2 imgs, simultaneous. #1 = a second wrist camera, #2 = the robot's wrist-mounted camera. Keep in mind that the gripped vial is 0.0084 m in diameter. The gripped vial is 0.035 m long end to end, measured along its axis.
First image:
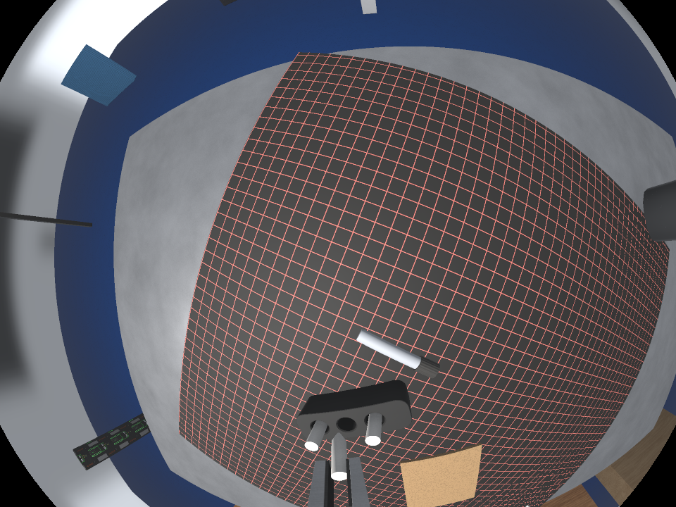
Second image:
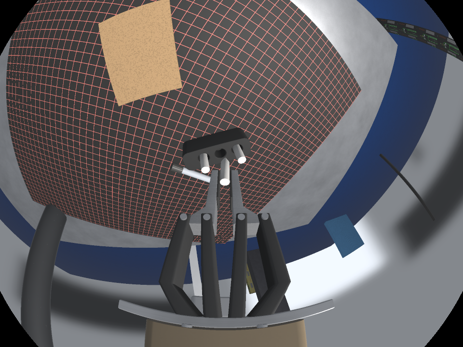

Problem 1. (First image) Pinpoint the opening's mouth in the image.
(346,425)
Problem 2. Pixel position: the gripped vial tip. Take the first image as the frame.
(338,433)
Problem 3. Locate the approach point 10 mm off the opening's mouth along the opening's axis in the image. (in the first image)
(343,434)
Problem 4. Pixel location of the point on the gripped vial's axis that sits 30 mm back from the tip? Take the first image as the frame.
(339,469)
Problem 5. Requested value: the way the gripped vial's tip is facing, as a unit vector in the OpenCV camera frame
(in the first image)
[-0.01, 0.02, 1.00]
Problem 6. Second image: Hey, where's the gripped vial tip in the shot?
(225,158)
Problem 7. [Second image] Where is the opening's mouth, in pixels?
(220,153)
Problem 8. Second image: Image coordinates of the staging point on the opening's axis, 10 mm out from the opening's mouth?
(222,159)
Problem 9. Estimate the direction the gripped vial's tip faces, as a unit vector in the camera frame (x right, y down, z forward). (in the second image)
[-0.02, -0.65, 0.76]
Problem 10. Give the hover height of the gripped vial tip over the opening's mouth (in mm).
9.1 mm
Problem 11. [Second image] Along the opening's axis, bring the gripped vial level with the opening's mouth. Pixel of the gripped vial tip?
(223,153)
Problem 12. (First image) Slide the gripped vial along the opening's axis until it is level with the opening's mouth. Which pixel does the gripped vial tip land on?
(341,424)
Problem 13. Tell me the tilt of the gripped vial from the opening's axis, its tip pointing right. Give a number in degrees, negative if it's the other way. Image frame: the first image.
-12
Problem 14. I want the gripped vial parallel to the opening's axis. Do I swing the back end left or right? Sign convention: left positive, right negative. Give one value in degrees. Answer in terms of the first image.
12
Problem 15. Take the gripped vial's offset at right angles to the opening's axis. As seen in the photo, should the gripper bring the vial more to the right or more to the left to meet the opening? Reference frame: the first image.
It should bring it more to the right.
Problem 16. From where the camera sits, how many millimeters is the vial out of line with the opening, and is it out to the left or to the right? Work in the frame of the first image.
3.1 mm, to the left
